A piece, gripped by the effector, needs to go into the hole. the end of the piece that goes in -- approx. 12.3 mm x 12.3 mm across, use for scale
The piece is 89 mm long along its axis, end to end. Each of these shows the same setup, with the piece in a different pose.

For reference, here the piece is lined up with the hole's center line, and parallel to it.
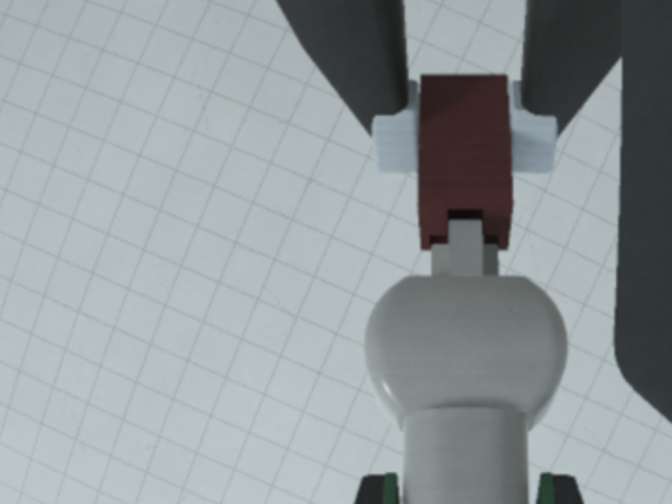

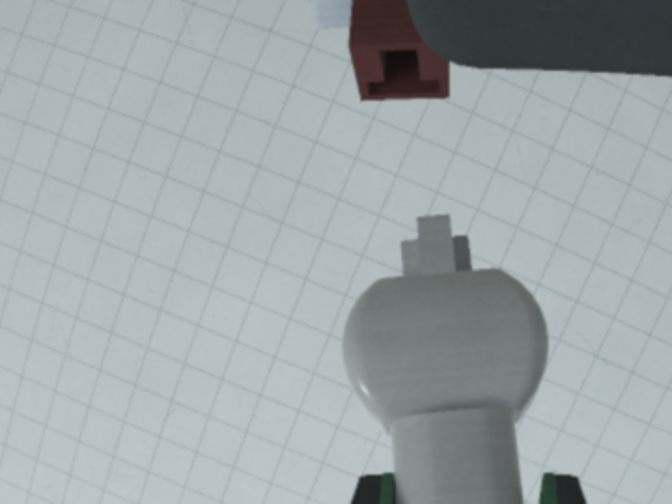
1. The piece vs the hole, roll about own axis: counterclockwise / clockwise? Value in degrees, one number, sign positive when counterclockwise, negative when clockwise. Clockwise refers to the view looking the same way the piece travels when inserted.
-2

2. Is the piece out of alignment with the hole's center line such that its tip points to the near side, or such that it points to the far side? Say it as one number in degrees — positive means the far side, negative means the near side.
1

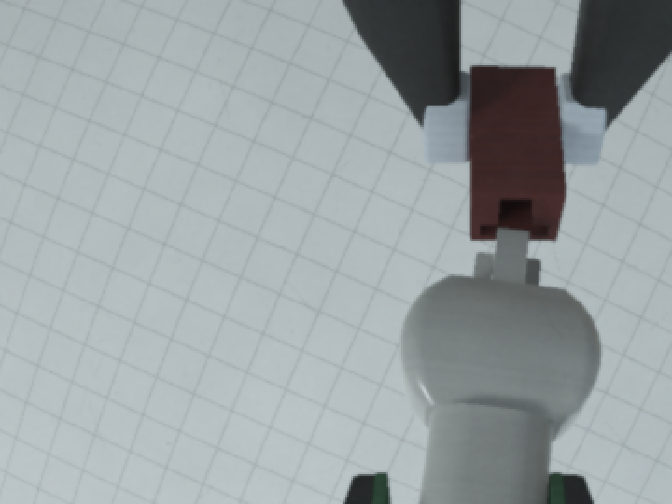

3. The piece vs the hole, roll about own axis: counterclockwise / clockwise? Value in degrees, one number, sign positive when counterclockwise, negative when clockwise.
-2

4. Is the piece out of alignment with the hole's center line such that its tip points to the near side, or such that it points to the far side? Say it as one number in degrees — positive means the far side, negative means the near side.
4

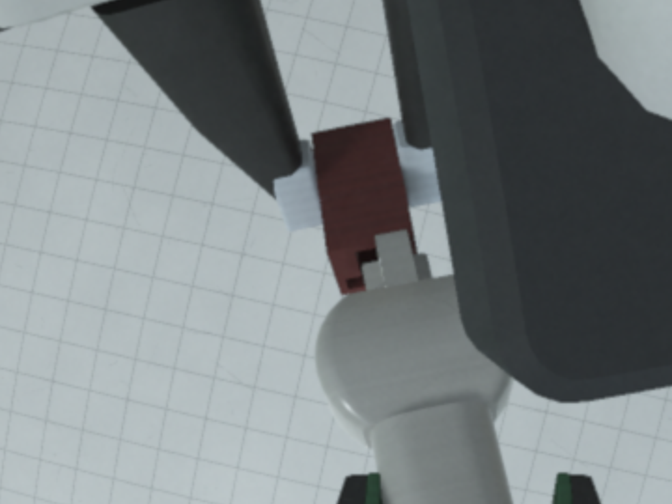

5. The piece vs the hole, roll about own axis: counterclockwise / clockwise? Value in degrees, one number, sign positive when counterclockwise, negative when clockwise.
-2

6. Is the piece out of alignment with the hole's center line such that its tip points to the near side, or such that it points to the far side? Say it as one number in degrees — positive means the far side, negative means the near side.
0

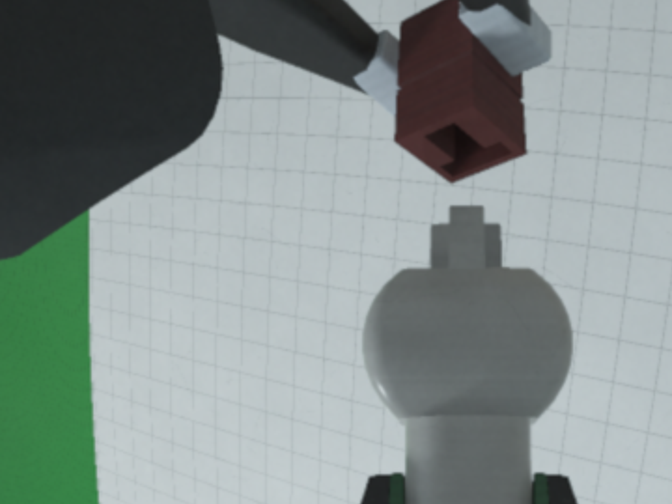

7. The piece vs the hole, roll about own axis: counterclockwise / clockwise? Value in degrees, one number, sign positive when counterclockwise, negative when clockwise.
-36

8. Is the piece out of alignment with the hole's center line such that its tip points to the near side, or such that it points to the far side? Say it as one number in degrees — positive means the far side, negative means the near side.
-10
